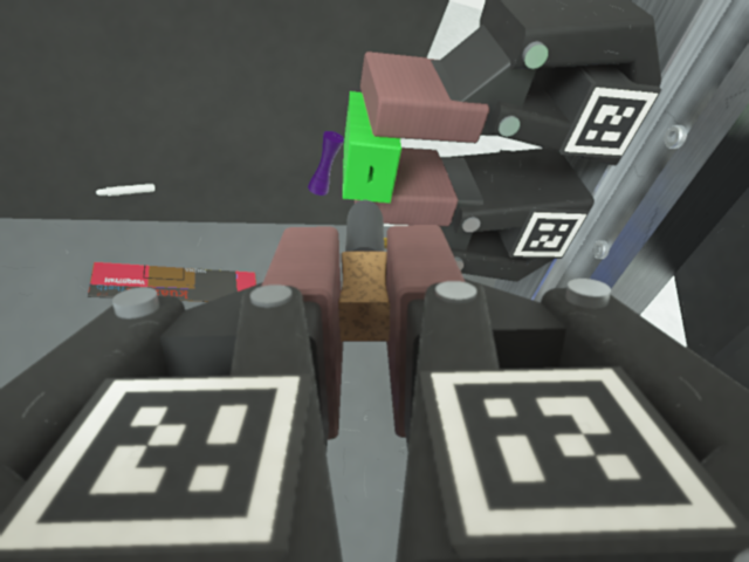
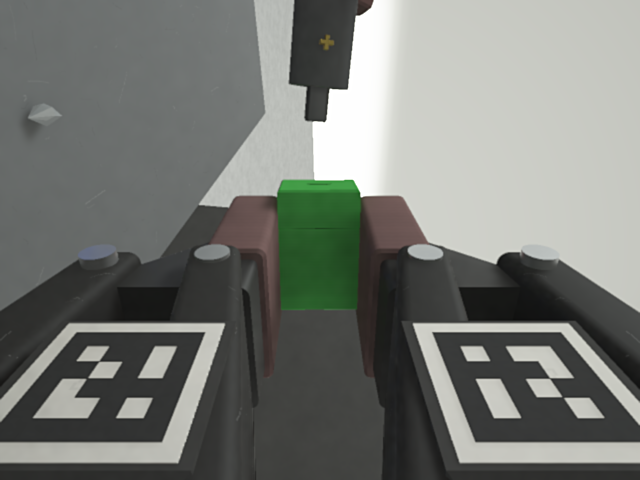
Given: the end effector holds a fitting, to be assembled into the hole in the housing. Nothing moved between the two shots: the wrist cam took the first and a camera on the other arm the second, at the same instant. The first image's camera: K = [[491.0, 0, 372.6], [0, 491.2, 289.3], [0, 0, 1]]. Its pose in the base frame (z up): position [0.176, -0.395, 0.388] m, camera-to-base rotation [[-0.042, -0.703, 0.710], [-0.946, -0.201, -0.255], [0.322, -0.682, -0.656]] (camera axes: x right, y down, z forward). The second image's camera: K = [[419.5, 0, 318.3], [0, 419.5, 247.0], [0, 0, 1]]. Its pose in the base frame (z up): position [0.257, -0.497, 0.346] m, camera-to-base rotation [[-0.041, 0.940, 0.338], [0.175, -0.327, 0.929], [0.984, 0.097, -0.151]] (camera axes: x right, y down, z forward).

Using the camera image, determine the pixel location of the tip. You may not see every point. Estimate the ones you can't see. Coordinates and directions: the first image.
(365, 207)
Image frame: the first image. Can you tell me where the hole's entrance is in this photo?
(371, 175)
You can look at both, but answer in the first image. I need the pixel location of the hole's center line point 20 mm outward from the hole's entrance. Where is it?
(373, 232)
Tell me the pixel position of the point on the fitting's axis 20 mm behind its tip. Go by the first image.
(364, 266)
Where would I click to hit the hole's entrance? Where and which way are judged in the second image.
(318, 184)
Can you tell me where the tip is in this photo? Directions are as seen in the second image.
(315, 122)
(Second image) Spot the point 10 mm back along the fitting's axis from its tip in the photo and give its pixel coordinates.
(320, 63)
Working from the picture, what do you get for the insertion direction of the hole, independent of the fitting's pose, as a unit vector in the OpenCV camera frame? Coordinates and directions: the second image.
[0.00, 0.94, 0.33]
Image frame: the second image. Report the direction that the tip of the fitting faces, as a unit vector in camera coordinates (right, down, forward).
[-0.09, 0.95, 0.29]
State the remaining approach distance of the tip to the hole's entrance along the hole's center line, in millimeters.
11 mm
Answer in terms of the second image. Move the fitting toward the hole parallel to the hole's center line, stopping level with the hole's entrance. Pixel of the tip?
(315, 182)
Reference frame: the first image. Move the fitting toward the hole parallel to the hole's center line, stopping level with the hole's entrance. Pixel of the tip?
(364, 176)
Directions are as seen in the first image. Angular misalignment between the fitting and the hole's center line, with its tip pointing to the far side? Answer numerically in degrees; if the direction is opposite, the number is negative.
6
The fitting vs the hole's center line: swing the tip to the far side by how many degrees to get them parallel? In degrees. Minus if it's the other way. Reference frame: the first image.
-6
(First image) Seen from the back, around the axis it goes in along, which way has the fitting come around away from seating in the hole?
Counterclockwise
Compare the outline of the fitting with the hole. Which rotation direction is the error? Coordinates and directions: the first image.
Counterclockwise
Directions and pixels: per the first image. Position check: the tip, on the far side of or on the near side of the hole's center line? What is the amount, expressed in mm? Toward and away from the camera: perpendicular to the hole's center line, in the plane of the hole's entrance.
0 mm
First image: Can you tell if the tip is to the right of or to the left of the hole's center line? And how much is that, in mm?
1 mm left
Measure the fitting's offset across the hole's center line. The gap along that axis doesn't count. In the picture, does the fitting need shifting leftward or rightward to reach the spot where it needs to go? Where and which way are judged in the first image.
It needs shifting rightward.
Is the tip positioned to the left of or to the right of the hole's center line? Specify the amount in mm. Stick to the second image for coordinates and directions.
1 mm left
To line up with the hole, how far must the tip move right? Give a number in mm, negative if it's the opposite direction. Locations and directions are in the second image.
1
